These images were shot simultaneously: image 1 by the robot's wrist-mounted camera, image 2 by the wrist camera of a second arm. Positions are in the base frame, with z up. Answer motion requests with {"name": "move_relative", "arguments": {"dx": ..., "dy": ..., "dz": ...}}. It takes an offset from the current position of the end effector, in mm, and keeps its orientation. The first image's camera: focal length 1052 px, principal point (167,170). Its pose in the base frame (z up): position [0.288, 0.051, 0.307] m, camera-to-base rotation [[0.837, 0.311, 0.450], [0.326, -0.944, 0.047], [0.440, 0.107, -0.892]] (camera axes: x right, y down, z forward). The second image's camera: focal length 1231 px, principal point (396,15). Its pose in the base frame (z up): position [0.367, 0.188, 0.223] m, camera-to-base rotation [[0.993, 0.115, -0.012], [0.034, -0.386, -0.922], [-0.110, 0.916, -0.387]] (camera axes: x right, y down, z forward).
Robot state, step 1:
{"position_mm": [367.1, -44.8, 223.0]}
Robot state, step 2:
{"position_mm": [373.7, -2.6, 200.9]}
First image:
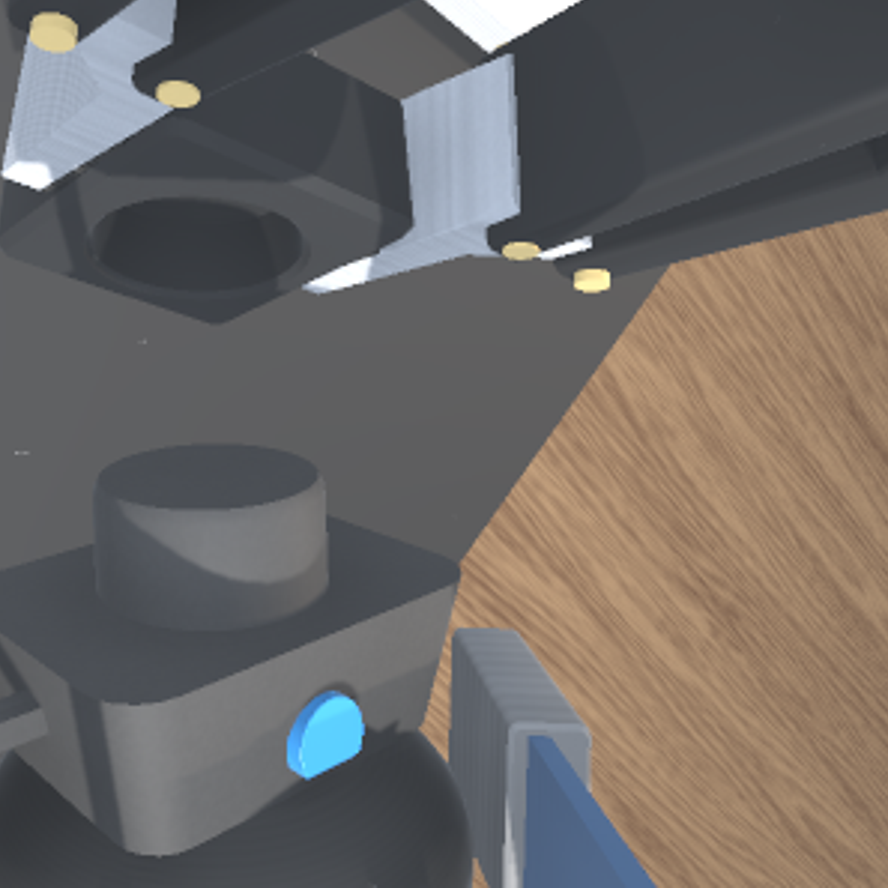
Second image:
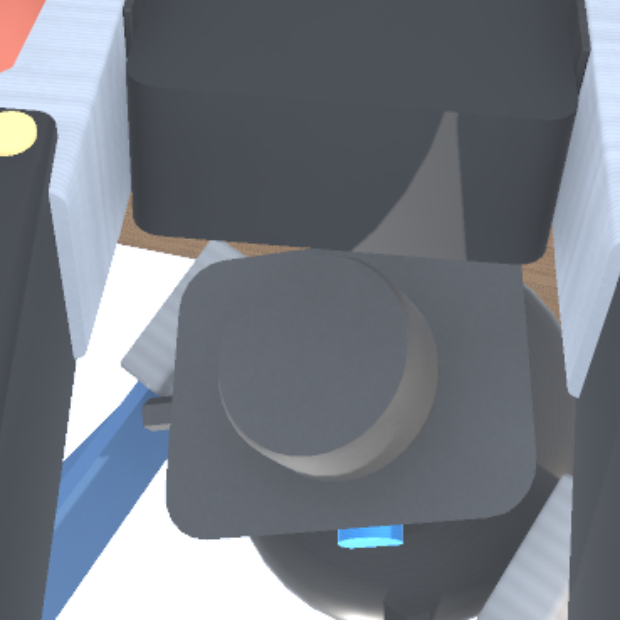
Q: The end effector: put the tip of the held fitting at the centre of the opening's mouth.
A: {"name": "move_relative", "arguments": {"dx": 3.2, "dy": 23.7, "dz": -25.2}}
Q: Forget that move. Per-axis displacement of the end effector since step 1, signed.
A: [6.6, 42.2, -22.1]
